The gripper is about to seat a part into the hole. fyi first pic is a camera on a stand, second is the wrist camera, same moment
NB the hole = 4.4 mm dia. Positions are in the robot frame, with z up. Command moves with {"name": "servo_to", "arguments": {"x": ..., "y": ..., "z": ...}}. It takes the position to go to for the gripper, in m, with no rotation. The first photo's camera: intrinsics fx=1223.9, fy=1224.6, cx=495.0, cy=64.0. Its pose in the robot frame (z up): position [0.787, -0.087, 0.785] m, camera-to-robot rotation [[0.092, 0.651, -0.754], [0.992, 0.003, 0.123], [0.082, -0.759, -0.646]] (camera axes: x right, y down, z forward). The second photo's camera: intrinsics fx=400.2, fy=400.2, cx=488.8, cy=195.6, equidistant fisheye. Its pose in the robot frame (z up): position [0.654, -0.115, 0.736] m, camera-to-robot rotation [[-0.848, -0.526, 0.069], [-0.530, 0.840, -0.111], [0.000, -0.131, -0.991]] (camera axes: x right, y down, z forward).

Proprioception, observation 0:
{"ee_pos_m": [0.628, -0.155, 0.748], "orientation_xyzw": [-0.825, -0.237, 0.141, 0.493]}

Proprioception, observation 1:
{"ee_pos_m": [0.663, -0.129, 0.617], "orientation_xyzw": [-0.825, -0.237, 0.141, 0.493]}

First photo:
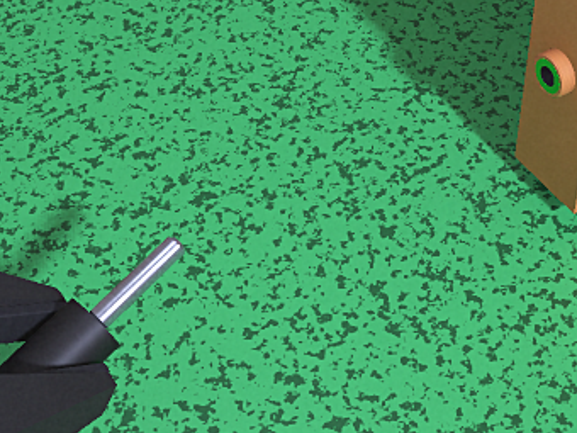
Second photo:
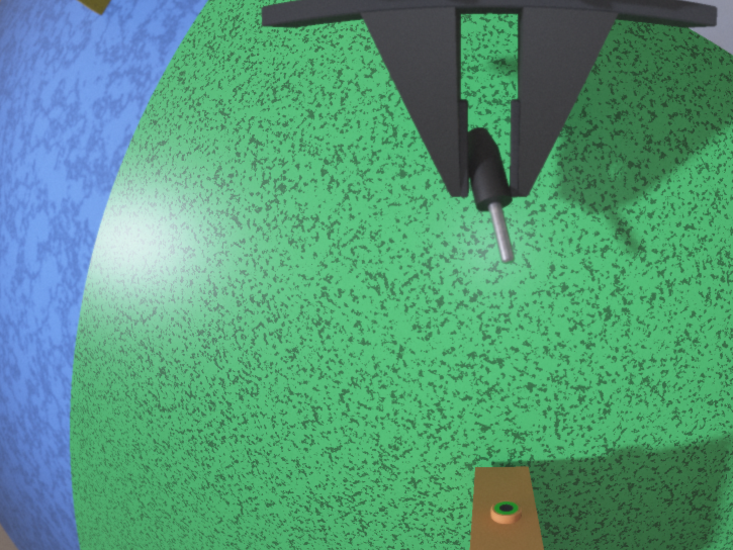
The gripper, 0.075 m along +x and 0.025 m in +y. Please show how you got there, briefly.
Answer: Now at [0.663, -0.129, 0.617]
Move by [0.075, 0.025, 0.000]
x: 0.663 + 0.075 = 0.738
y: -0.129 + 0.025 = -0.104
z: 0.617 + 0.000 = 0.617
Final answer: {"name": "servo_to", "arguments": {"x": 0.738, "y": -0.104, "z": 0.617}}

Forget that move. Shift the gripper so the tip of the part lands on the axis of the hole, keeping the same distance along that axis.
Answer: {"name": "servo_to", "arguments": {"x": 0.663, "y": -0.129, "z": 0.617}}
